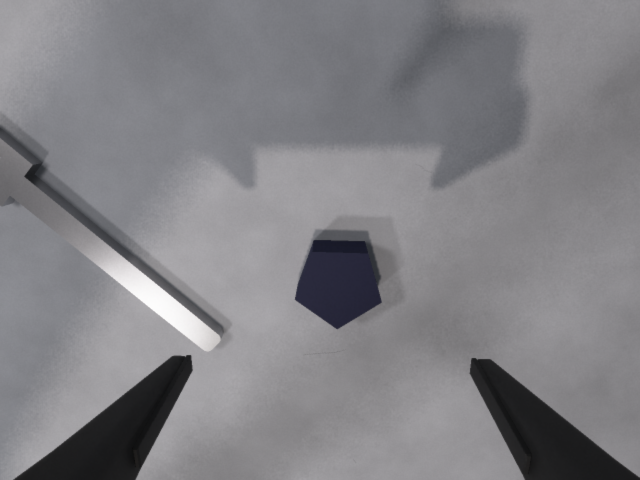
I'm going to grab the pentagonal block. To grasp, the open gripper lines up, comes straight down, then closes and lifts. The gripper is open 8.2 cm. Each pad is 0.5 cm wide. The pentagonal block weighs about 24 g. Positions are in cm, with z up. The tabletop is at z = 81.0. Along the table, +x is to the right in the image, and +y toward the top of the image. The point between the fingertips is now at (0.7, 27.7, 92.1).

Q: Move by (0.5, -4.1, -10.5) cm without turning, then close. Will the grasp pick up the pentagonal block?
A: No.

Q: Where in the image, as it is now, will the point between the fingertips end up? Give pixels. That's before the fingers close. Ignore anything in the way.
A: (339, 319)
